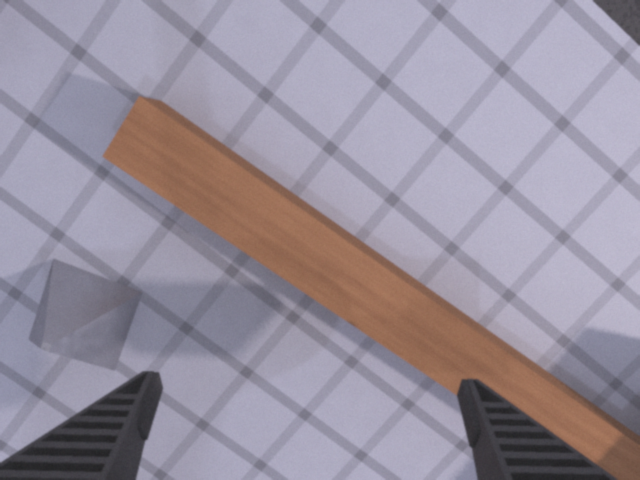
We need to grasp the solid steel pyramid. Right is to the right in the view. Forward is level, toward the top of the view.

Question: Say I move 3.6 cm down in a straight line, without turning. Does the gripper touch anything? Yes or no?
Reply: Yes
